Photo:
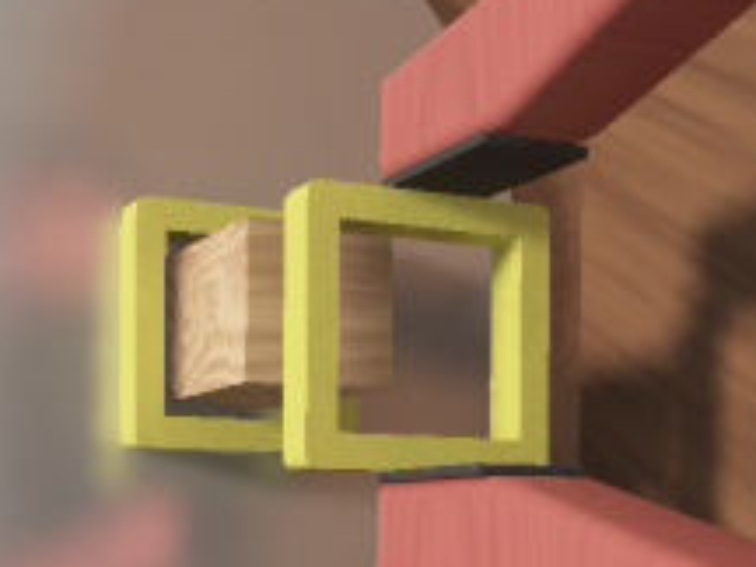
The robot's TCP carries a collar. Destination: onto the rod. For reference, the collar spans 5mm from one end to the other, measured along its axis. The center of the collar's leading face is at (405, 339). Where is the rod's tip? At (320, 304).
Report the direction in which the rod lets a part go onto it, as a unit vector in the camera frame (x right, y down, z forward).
[-0.39, -0.01, 0.92]
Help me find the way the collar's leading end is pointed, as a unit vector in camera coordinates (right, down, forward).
[-0.39, -0.01, 0.92]
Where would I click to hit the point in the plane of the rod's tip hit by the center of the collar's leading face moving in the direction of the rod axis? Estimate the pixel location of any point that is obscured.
(395, 341)
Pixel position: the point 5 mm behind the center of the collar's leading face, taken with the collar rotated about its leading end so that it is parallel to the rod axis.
(432, 332)
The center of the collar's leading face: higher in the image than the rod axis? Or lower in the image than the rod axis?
Lower
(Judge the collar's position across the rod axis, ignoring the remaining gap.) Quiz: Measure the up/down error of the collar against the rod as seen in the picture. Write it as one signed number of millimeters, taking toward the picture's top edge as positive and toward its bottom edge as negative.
-5 mm
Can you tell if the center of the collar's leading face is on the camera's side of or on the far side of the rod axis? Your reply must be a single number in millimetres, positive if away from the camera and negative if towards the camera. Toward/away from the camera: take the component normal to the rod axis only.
7
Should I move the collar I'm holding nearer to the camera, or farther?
I should move it nearer.
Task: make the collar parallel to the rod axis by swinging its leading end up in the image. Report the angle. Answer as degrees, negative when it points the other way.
0
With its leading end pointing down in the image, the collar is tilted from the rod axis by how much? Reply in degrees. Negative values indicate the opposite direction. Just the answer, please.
0
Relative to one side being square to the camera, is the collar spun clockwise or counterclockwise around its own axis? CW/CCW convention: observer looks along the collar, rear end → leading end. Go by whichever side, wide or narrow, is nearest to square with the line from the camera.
Clockwise
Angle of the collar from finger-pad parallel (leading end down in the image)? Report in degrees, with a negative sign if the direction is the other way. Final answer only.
0
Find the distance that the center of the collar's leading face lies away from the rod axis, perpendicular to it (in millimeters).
9 mm
